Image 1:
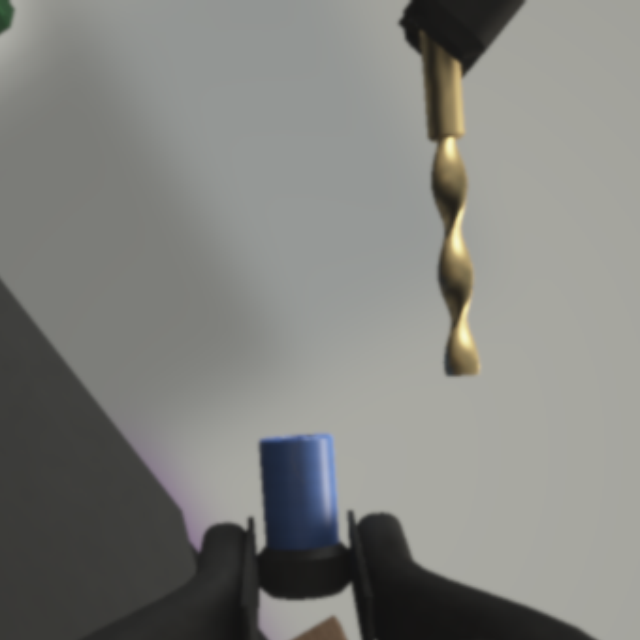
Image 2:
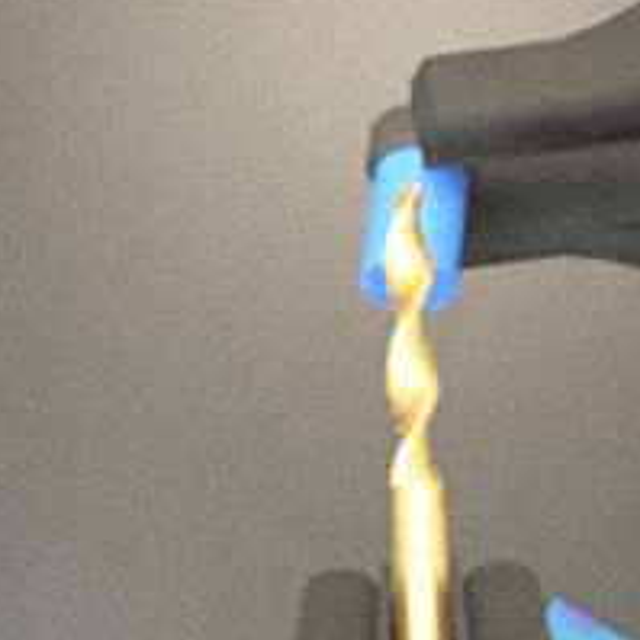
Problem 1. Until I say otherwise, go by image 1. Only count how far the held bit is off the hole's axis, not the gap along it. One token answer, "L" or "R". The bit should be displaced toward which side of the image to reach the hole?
L
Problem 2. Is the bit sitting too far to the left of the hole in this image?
No
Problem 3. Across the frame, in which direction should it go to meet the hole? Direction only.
left
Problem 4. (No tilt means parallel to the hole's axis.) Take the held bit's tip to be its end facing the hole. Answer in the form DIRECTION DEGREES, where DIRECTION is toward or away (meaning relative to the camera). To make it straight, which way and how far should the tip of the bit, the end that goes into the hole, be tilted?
toward 7
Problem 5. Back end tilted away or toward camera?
toward
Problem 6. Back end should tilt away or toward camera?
away
